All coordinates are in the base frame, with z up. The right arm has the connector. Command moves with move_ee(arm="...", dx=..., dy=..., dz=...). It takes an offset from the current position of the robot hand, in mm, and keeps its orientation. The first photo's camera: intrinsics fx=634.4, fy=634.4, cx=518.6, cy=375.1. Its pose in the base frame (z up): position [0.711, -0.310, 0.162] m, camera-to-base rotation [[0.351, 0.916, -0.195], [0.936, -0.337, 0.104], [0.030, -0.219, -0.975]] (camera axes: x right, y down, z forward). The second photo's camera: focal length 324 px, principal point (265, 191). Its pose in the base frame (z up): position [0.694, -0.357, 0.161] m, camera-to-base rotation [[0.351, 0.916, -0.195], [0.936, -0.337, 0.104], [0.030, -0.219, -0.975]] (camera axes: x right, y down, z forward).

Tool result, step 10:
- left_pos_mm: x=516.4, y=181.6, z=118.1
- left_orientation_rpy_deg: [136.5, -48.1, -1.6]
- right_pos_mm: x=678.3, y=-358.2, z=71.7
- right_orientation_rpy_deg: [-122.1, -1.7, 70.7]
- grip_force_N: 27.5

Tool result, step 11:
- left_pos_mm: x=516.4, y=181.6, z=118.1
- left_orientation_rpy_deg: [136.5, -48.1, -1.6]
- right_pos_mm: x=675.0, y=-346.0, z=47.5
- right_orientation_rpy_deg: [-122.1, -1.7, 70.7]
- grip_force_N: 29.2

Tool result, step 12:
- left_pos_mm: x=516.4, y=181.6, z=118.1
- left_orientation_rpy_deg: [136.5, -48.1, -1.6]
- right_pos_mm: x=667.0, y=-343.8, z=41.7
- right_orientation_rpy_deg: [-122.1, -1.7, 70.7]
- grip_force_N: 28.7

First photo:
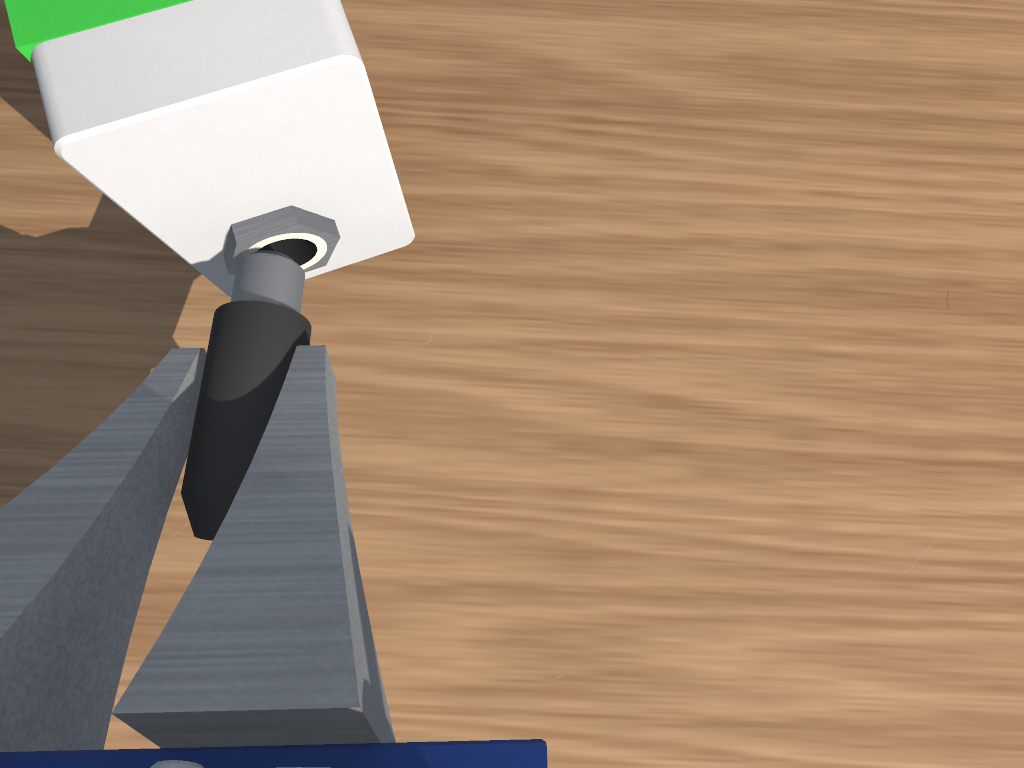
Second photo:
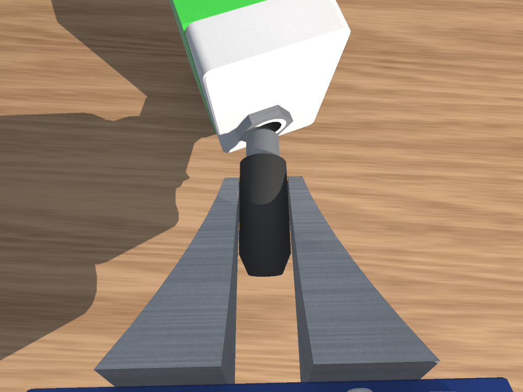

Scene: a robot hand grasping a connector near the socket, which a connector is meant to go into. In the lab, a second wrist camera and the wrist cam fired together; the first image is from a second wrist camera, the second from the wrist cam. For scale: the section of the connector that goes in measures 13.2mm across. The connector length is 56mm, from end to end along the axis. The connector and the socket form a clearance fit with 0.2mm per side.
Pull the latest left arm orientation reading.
[136.5, -48.1, -1.6]

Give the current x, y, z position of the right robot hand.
x=667.0, y=-343.8, z=41.7
